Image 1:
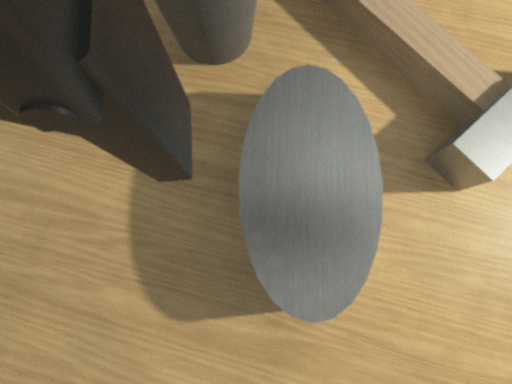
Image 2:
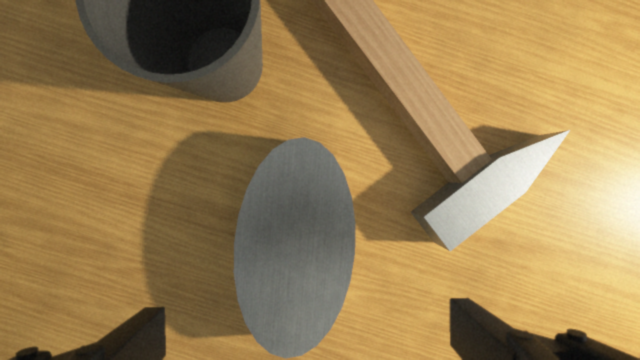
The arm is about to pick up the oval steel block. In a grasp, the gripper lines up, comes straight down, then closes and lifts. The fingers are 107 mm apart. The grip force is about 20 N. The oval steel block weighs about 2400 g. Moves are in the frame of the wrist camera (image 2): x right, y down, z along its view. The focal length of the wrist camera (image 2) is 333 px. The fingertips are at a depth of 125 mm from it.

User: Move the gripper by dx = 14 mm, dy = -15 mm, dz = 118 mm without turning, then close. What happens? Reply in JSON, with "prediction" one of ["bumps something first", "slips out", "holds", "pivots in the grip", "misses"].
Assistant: {"prediction": "bumps something first"}
